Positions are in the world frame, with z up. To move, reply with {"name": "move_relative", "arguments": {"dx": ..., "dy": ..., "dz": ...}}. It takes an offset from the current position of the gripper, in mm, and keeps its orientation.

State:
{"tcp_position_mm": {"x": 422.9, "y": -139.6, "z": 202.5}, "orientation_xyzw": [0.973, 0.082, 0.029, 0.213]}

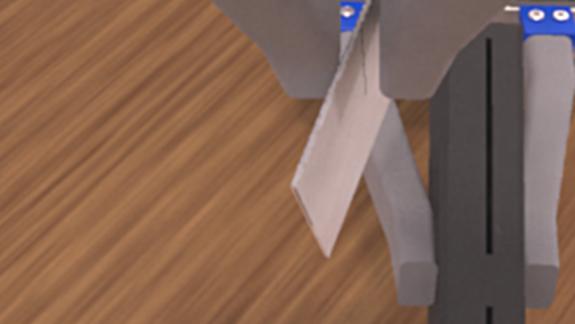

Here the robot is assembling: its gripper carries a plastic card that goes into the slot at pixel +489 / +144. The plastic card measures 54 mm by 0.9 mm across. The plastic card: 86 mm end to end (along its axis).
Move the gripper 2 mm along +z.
{"name": "move_relative", "arguments": {"dx": 0.0, "dy": 0.0, "dz": 2.0}}
